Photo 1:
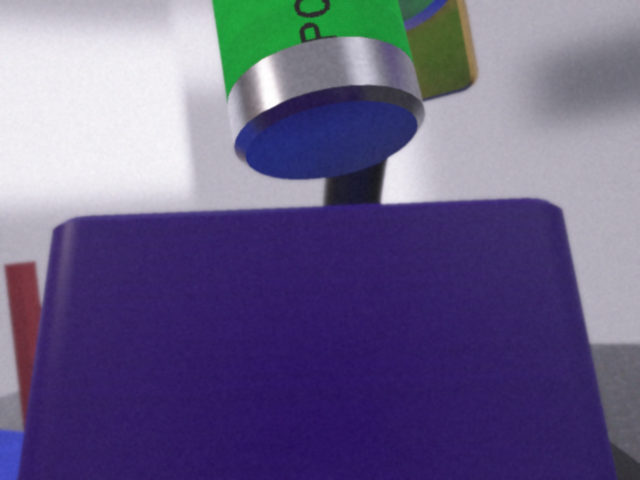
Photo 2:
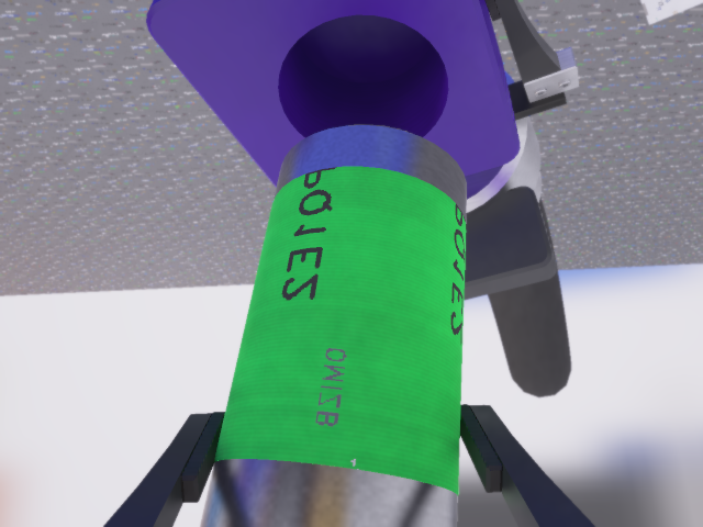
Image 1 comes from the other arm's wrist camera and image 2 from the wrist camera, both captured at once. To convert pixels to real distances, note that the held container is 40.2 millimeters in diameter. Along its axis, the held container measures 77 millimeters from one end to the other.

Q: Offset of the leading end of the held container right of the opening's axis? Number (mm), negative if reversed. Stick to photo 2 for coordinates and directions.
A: 2.8
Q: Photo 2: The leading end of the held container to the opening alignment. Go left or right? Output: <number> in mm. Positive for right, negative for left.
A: -2.8
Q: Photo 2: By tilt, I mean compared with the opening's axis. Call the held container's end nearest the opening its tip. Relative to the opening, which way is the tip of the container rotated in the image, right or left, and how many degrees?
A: Right, 5 degrees
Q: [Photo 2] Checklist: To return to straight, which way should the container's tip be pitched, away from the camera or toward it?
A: The tip should be pitched 8° away from the camera.
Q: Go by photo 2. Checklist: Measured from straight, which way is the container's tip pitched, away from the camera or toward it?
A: The tip is pitched 8° toward the camera.
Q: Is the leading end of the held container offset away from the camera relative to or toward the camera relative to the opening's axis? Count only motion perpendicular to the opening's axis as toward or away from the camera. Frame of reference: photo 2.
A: away
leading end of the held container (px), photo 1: (331, 146)
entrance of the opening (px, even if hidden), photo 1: (329, 275)
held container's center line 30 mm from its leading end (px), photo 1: (307, 23)
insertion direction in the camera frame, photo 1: [0.04, 0.95, -0.31]
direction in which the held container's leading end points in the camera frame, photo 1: [0.18, 0.96, -0.23]
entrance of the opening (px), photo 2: (362, 95)
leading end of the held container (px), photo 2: (373, 181)
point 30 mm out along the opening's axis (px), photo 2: (360, 184)
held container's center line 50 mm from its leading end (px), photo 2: (344, 411)
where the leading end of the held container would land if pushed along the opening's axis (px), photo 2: (374, 102)
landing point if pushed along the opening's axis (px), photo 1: (337, 271)
